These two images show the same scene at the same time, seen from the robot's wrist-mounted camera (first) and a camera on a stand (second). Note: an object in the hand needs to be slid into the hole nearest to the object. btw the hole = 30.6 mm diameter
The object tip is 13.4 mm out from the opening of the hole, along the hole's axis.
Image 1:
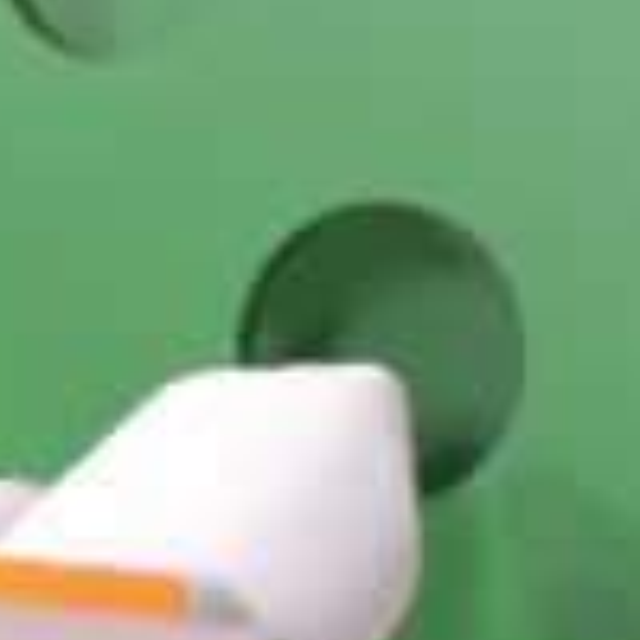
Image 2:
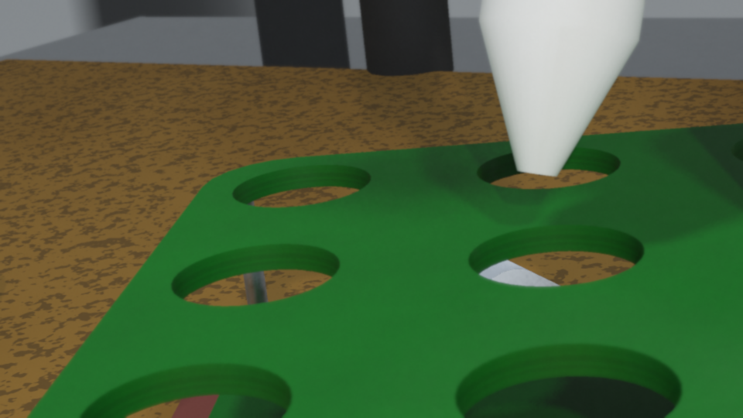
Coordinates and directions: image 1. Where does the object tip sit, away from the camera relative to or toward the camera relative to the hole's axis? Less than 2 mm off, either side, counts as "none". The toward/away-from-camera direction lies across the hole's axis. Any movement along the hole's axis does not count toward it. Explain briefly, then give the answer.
Image 1: leading end at (371, 400), hole at (375, 357)
Image 2: leading end at (537, 173), hole at (555, 253)
Let g be the gap along the axis, d the offset away from image 1's camera, and s the offset downward in image 1
s ≈ 3.9 mm
In image 1 it looks 1.0 mm out along the axis: 0.34 g + 0.94 d - 0.03 s = 1.0
In image 2 it looks 14.2 mm out along the axis: 0.94 g - 0.11 d + 0.33 s = 14.2
Solving: g = 13.3 mm, d = -3.6 mm
=> Toward

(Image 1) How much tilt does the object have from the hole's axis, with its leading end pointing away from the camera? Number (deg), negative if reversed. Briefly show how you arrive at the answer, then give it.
Leading end at (371, 400)
30 mm back along its center line: (237, 552)
If it were straight, that would be at (242, 433)
The difference has a component of 40.2 px away from the camera
At about 11.26 px/mm, that's 40.2 / 11.26 = 3.6 mm
Its tail end leans asin(3.6 / 30) = 7° that way, so its leading end points toward the camera
=> -7

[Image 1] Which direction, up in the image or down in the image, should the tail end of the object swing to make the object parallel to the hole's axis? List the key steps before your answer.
Leading end at (371, 400)
30 mm back along its center line: (237, 552)
If it were straight, that would be at (242, 433)
The difference has a component of 117.0 px down in the image
At about 12.34 px/mm, that's 117.0 / 12.34 = 9.5 mm
Its tail end leans asin(9.5 / 30) = 18° that way, so its leading end points up in the image
=> Up
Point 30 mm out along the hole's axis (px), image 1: (257, 381)
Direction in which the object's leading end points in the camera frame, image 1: [0.48, -0.51, 0.71]
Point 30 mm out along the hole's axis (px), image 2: (543, 86)
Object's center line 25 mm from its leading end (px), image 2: (558, 31)
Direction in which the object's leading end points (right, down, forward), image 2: [-0.14, 0.99, 0.07]
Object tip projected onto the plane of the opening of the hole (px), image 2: (542, 245)
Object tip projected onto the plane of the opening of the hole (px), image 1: (417, 388)

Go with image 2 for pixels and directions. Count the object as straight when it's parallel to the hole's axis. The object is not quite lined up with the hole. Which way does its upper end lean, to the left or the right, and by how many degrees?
To the right, 12°

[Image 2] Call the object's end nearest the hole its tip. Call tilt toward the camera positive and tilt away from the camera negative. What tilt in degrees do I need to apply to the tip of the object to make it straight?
-15°
